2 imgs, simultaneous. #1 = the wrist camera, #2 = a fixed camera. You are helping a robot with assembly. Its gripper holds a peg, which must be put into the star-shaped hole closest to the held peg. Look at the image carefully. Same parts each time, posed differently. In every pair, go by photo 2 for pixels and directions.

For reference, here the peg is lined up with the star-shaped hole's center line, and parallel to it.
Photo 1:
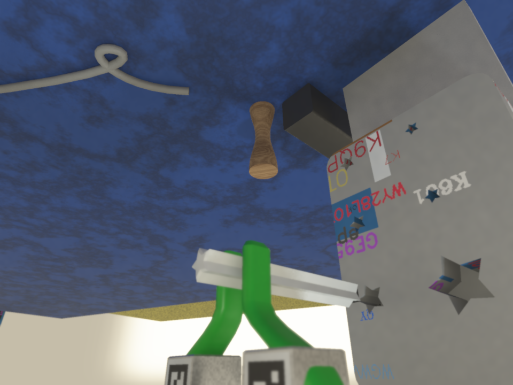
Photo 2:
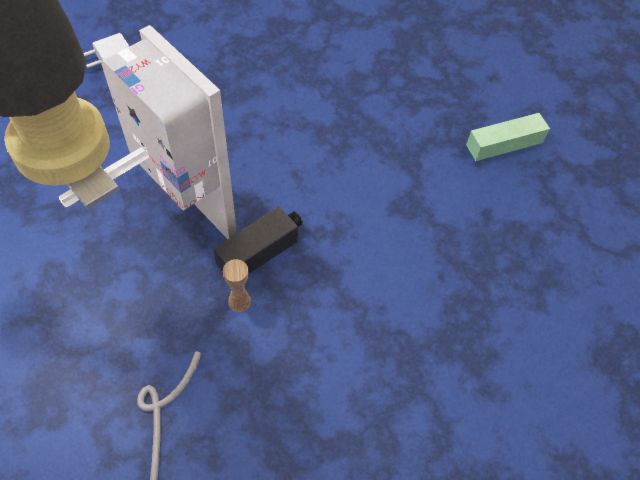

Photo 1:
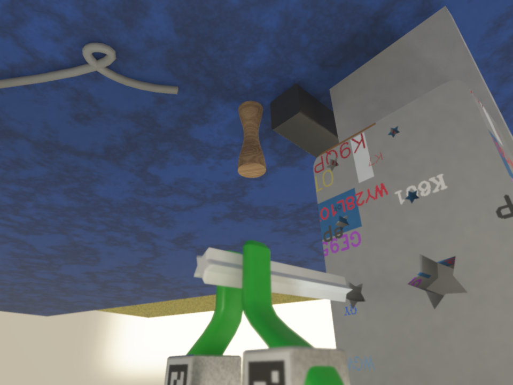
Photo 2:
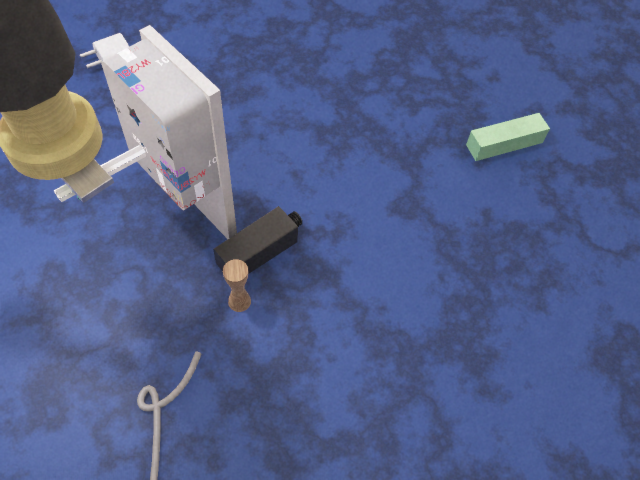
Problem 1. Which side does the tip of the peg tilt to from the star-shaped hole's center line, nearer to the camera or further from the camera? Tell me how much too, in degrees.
0 deg

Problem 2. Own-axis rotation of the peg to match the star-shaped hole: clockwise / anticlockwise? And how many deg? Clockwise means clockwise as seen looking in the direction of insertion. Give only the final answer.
26 deg clockwise

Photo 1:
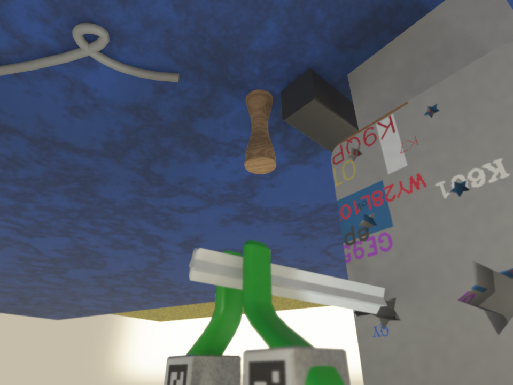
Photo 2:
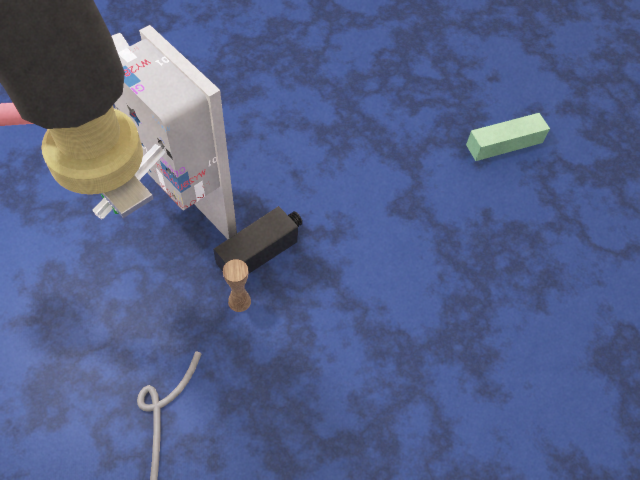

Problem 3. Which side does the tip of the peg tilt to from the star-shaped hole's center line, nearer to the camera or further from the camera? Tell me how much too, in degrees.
5 deg further

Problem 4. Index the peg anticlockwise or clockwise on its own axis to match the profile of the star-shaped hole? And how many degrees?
0 deg

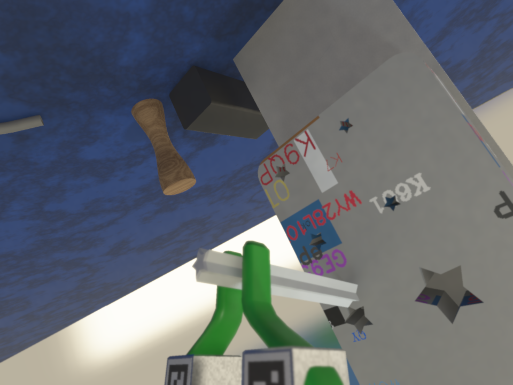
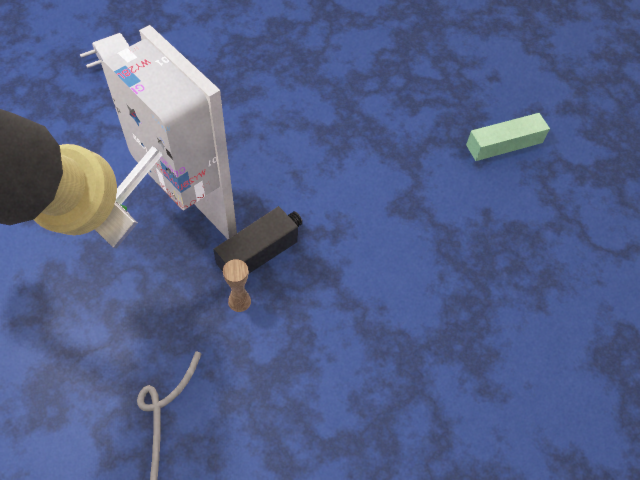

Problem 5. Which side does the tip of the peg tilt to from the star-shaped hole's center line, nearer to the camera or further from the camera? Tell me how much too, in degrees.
21 deg nearer

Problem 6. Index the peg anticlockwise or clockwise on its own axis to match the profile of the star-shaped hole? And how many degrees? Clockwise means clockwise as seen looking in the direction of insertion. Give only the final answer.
9 deg anticlockwise

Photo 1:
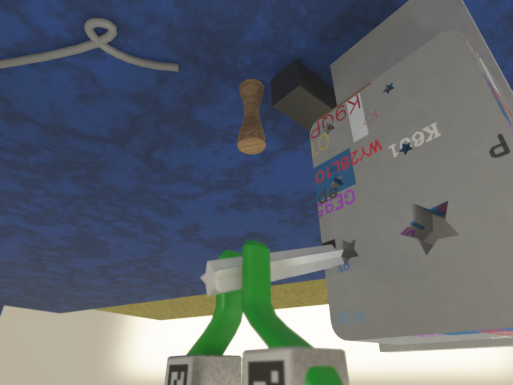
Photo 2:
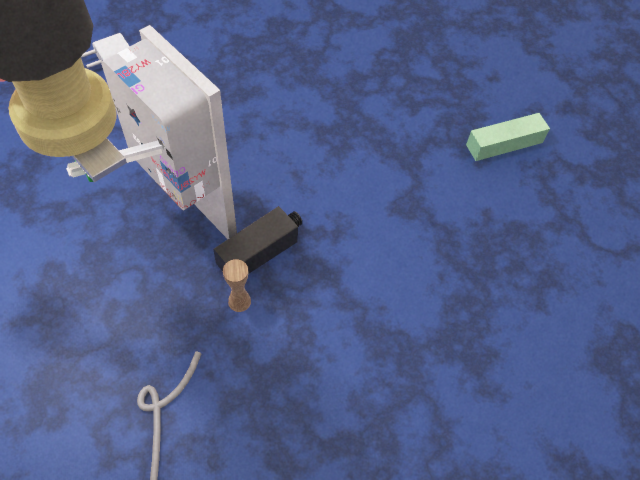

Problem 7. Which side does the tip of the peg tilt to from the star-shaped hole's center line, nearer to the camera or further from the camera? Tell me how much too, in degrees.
12 deg further

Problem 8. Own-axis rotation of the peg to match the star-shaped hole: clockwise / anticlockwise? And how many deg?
17 deg anticlockwise

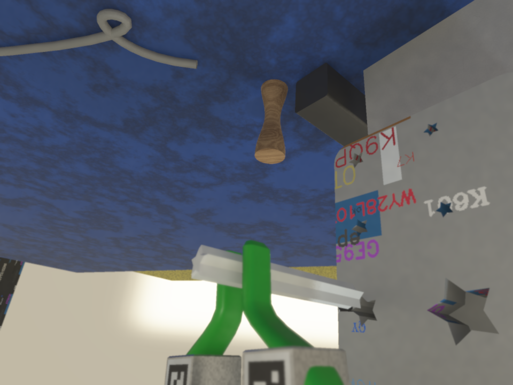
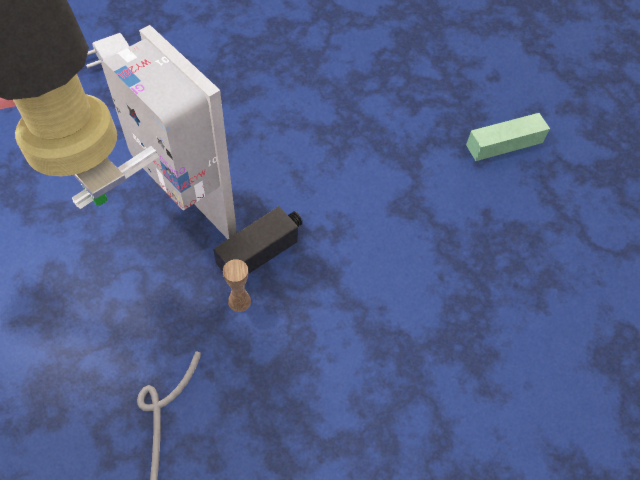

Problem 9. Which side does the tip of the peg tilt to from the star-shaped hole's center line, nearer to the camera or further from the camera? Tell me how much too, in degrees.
0 deg

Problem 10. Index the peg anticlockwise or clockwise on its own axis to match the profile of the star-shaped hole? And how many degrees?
16 deg anticlockwise
